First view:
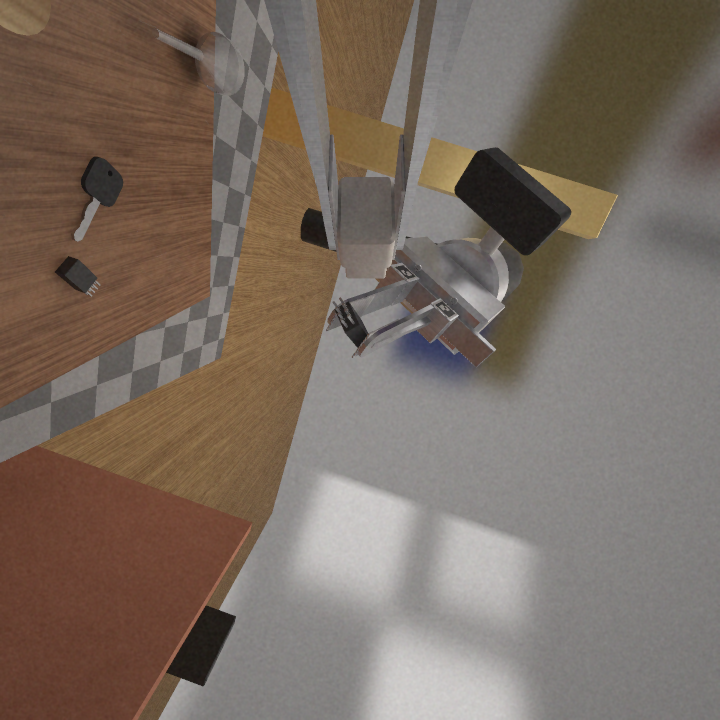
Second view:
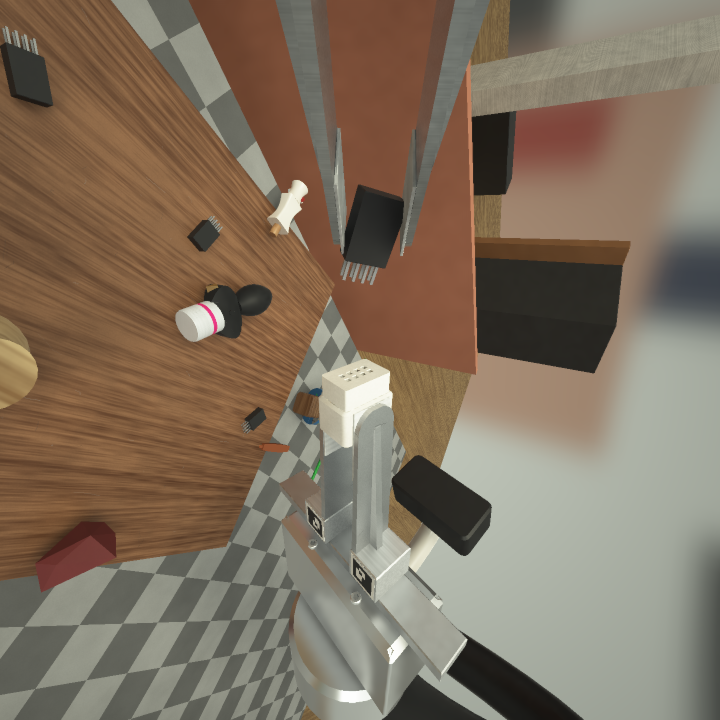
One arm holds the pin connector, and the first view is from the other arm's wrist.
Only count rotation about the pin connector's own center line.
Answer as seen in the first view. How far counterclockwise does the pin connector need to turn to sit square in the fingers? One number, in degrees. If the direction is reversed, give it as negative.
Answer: 18

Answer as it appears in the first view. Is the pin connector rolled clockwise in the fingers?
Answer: yes

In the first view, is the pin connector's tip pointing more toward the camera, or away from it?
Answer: toward
